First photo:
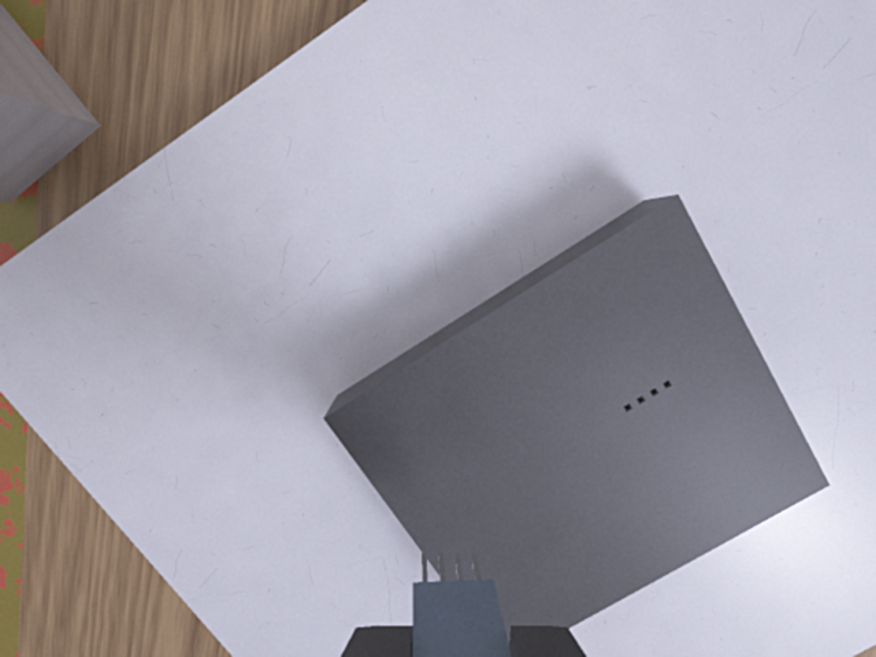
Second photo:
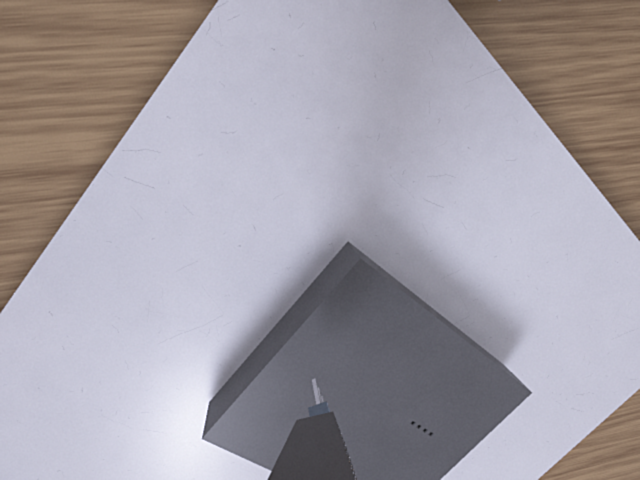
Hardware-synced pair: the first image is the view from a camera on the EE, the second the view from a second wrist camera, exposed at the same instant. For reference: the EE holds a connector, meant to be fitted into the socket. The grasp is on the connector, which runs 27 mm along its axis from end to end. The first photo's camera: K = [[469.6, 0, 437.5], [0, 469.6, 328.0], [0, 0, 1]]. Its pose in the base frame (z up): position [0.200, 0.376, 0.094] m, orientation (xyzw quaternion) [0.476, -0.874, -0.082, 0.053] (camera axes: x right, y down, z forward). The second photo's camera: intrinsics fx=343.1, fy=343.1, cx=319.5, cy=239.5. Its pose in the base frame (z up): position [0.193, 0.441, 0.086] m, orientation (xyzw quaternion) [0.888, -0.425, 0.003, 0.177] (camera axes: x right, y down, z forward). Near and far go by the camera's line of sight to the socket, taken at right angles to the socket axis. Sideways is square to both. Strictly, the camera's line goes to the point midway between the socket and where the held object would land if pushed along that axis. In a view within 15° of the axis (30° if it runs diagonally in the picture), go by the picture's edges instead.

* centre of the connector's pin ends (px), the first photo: [448, 554]
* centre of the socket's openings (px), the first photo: [647, 396]
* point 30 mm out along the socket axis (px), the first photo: [774, 489]
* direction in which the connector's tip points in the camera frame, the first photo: [-0.05, -0.20, 0.98]
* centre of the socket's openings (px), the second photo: [422, 428]
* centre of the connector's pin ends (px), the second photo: [319, 393]
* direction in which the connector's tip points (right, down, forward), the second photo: [-0.16, -0.35, 0.92]
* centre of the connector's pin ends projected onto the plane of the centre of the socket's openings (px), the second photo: [312, 359]
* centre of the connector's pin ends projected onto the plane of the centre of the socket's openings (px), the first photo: [446, 512]
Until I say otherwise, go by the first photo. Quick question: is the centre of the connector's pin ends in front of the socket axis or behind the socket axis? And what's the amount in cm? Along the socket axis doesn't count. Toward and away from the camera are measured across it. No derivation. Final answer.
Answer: behind, 0.31 cm
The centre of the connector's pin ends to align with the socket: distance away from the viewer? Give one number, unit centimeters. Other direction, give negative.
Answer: -0.31
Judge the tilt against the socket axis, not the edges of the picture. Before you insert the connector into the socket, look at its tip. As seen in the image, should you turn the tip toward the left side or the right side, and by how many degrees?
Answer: The right side, 2 degrees
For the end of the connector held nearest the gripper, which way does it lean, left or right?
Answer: right
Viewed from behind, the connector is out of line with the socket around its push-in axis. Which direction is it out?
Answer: Clockwise
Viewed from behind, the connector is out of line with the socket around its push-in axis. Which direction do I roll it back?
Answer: Counterclockwise
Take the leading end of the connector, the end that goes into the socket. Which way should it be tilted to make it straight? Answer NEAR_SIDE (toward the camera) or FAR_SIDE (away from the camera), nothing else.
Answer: FAR_SIDE
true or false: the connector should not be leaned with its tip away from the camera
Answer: false
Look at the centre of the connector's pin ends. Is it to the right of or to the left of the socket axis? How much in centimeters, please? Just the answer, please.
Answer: left, 4.02 cm
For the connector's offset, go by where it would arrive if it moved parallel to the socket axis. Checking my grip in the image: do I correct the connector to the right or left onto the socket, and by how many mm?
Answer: Right, 40.2 mm
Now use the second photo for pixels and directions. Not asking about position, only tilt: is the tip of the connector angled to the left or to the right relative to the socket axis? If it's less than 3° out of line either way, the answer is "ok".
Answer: ok
